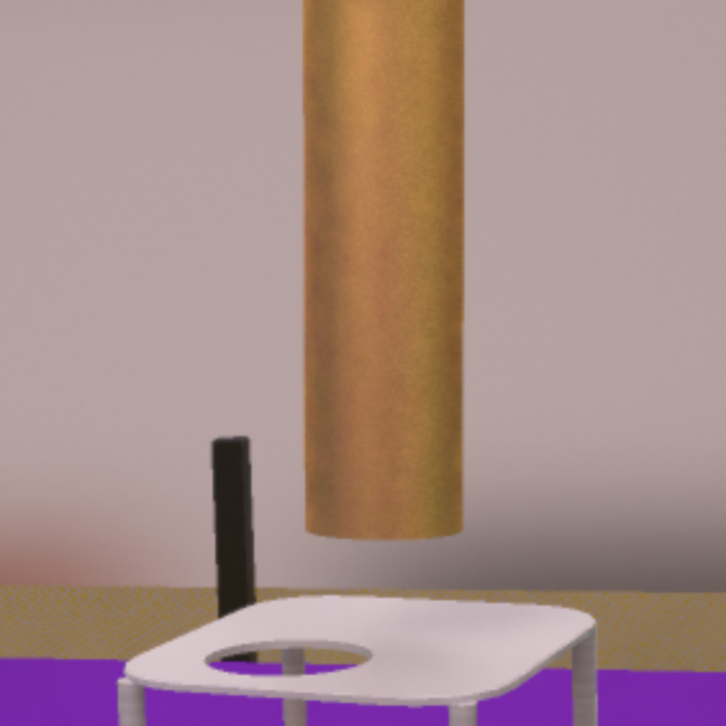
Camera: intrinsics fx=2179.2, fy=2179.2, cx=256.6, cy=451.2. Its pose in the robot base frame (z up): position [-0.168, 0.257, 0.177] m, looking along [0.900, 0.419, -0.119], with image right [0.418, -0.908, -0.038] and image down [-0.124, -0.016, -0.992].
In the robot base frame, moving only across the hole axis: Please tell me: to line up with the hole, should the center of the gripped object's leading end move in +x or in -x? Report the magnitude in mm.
-x, 14.1 mm

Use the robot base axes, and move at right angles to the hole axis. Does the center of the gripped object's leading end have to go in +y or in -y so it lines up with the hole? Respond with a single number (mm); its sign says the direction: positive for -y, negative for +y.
-14.7

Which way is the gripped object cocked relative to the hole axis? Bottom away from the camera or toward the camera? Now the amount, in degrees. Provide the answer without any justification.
Toward, 1°

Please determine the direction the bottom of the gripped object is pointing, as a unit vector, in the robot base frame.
[-0.03, 0.02, -1.00]

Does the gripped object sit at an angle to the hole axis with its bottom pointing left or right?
Left

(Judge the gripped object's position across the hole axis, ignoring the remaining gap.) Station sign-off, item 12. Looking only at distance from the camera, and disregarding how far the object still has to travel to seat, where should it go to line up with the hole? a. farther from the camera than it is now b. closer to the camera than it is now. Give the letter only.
b

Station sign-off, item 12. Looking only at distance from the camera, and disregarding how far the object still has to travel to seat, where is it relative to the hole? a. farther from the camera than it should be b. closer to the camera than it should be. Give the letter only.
a

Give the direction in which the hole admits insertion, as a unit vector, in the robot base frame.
[0.00, 0.00, -1.00]

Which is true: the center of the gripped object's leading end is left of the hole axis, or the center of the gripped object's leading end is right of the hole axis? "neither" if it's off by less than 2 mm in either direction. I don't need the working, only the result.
Right

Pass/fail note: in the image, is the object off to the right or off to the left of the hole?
Off to the right

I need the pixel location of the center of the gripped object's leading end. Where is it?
(383, 529)

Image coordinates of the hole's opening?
(288, 657)

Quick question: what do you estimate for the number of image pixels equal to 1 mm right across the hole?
5.2

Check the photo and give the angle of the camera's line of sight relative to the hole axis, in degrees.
78°

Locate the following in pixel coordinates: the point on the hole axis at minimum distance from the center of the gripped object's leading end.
(284, 538)

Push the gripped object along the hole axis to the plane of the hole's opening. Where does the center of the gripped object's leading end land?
(387, 646)

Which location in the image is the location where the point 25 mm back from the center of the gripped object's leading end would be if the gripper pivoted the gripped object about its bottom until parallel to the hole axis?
(379, 400)
